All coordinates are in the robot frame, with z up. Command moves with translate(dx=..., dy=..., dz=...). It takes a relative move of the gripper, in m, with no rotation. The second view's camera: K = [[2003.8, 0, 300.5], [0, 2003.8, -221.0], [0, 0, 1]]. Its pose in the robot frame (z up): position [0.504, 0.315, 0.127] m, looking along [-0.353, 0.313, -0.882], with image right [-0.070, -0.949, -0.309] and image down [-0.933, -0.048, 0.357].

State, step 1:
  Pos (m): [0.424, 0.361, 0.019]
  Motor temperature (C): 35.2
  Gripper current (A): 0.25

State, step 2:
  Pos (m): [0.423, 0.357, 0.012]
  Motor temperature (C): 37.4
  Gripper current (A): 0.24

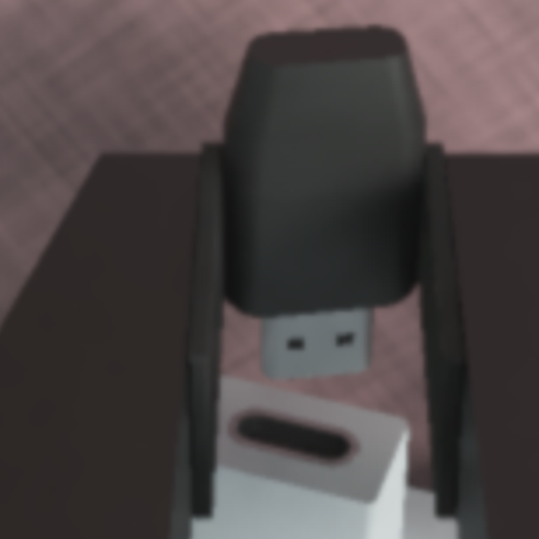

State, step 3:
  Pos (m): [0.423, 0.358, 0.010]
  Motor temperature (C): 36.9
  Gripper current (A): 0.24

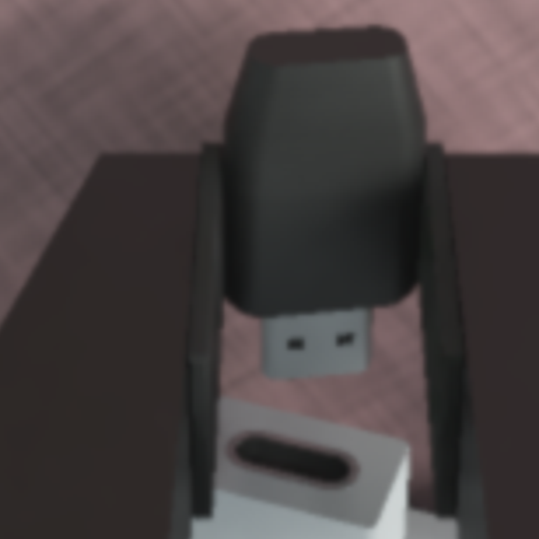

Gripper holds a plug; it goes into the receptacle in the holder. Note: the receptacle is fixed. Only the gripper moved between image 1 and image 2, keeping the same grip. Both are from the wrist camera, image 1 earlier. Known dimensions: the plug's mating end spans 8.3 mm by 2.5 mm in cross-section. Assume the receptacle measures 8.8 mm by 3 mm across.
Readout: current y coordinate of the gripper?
0.358
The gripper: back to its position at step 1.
translate(dx=0.001, dy=0.003, dz=0.009)
